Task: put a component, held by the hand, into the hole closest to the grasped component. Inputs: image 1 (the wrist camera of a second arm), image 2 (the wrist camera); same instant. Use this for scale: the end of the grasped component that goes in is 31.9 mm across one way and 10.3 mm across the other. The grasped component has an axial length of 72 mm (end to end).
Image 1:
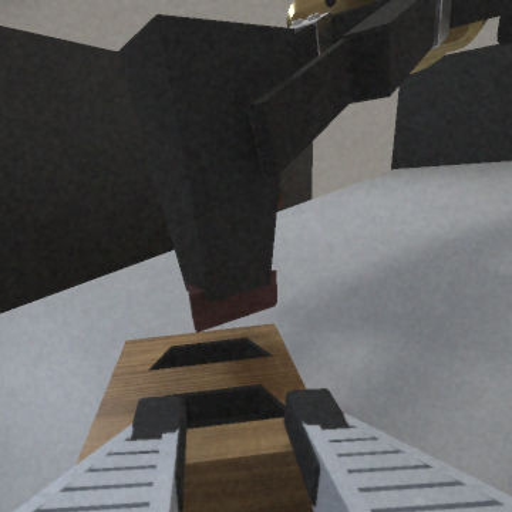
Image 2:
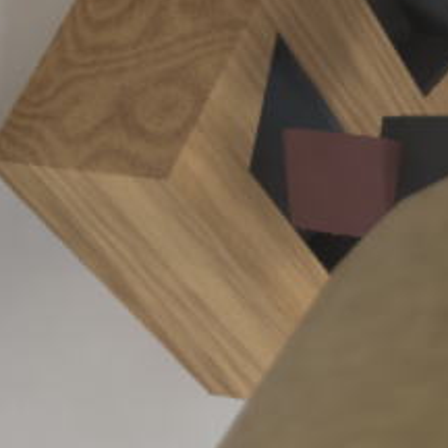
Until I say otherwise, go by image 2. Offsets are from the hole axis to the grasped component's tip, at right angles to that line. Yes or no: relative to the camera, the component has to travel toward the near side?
No
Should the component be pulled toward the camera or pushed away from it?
pushed
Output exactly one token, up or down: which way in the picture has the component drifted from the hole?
down
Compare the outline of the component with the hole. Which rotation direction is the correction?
Clockwise
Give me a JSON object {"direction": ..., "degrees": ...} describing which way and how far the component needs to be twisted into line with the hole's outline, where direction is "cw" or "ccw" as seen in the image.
{"direction": "cw", "degrees": 28}
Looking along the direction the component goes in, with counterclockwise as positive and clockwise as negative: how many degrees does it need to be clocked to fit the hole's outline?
-28°
